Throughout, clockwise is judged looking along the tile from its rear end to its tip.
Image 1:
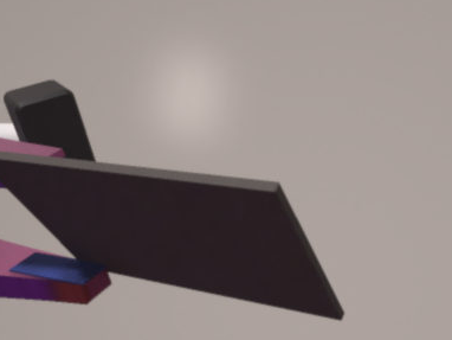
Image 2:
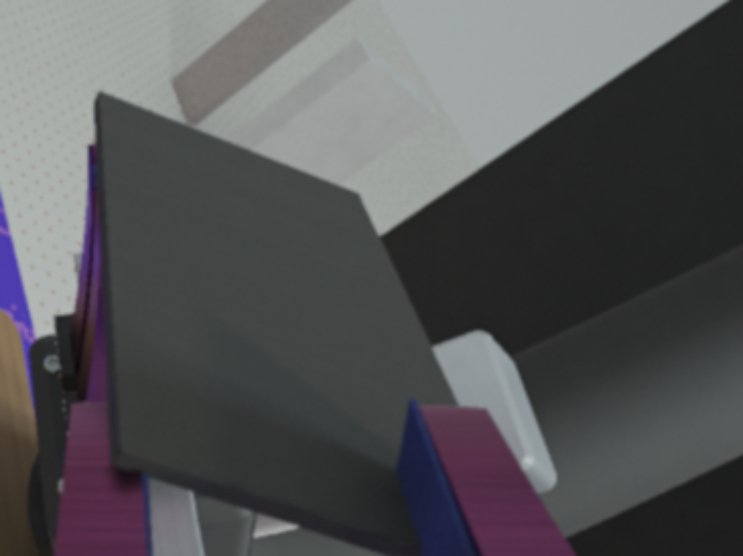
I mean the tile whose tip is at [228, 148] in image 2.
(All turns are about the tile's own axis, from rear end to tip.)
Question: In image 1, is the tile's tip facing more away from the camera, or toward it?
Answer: toward

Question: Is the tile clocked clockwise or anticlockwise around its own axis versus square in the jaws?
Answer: clockwise
